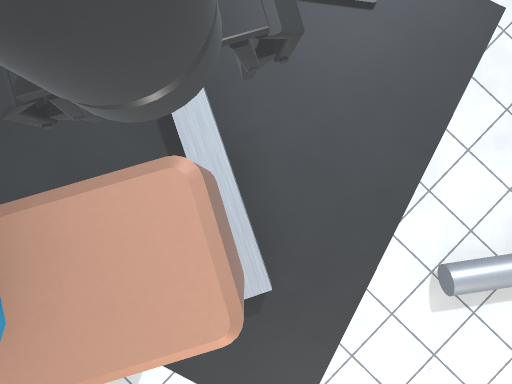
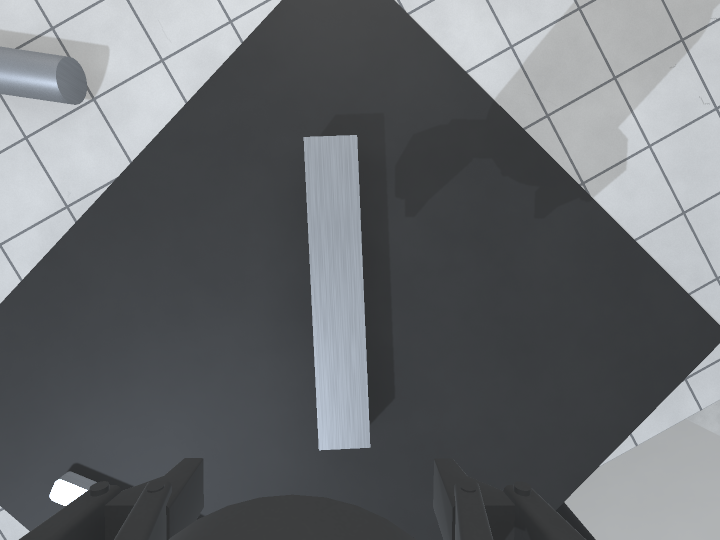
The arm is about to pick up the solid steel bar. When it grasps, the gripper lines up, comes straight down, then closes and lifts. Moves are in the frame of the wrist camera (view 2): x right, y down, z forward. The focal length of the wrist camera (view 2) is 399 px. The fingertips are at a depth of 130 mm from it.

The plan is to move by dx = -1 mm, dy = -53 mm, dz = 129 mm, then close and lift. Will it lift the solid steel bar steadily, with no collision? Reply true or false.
true

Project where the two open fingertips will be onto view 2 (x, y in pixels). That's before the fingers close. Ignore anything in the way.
(279, 295) and (395, 296)

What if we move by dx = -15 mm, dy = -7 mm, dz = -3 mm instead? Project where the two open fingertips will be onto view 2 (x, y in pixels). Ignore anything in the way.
(151, 466) and (387, 466)

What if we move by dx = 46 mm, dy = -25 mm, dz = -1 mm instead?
(343, 407) and (574, 408)
